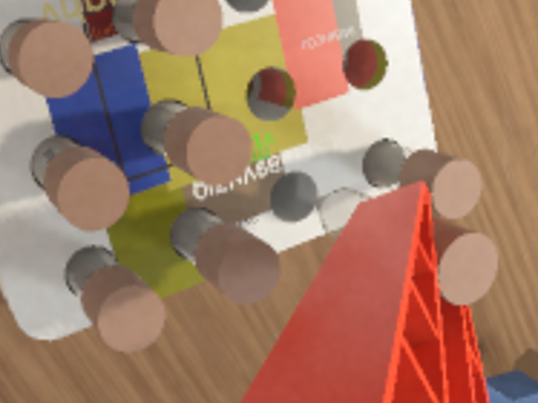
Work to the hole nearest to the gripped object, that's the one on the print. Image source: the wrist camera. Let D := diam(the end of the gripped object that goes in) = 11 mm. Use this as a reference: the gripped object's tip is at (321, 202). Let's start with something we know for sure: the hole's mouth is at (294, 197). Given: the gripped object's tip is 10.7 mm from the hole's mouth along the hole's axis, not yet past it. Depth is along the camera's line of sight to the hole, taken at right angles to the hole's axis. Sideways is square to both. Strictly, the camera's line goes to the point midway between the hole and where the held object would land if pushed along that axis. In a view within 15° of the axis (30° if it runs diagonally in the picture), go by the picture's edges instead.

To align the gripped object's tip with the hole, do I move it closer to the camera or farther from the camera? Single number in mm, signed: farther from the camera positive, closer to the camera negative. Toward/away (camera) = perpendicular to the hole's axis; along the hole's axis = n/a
-1
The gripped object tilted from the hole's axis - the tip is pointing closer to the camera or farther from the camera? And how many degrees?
Closer, 1°
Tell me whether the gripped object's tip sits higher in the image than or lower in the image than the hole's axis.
Higher
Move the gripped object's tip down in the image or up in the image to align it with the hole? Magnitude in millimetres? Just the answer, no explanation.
Down, 1 mm
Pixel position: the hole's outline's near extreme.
(272, 187)
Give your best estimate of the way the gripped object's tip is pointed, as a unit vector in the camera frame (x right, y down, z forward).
[-0.51, -0.22, 0.83]
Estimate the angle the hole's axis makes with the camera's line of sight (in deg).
29°
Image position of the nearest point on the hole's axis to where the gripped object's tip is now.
(315, 207)
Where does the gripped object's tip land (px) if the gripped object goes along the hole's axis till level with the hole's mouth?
(299, 192)
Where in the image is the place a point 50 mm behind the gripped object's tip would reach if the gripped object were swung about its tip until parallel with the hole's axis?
(451, 263)
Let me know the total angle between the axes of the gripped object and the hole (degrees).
1°
